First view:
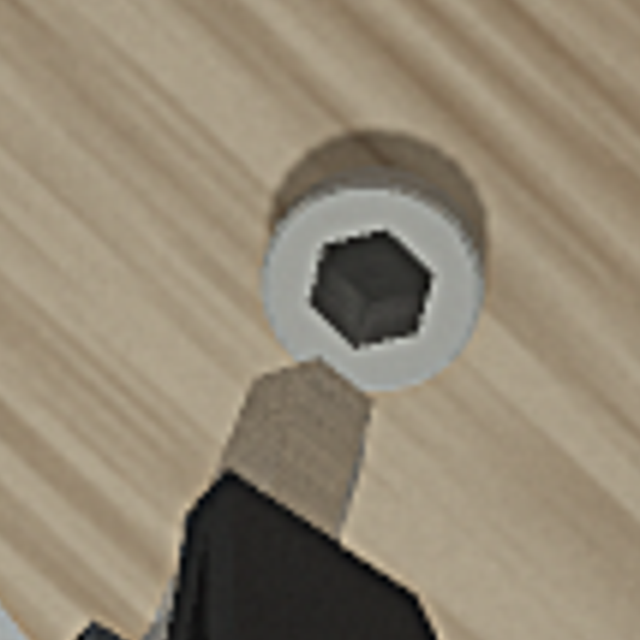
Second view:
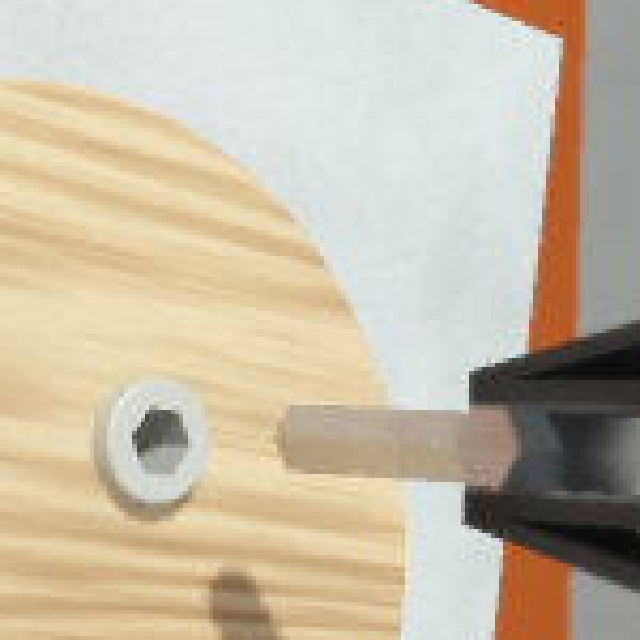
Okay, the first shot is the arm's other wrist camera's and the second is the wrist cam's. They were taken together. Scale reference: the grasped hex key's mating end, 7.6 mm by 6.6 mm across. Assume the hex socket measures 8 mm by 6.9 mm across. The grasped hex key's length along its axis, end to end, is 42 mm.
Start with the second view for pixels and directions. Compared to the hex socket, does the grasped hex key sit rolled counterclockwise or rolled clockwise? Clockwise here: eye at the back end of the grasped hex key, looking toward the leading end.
Counterclockwise

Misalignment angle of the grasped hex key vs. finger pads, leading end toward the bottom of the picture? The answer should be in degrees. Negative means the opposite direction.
0
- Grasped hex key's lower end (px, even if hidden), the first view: (309, 417)
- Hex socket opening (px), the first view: (370, 289)
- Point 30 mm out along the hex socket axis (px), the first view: (305, 466)
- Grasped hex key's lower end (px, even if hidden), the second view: (299, 438)
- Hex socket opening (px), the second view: (161, 441)
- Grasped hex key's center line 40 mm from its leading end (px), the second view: (609, 455)
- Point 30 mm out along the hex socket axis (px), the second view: (356, 451)
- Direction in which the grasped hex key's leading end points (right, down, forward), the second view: [-0.71, -0.04, 0.71]
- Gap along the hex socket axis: 21.3 mm
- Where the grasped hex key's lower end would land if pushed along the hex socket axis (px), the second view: (165, 432)
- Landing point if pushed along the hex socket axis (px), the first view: (354, 297)
